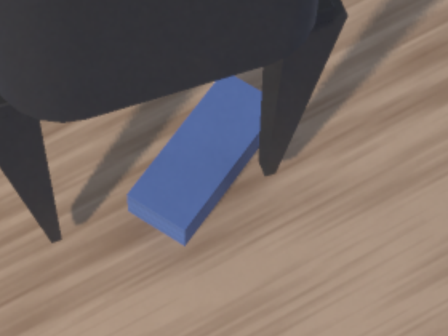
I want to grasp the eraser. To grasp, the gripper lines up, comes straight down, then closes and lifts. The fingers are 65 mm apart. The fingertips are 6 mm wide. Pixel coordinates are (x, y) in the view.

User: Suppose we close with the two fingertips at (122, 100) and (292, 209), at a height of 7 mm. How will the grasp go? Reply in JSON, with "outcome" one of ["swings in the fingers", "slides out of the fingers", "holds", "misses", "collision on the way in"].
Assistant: {"outcome": "holds"}
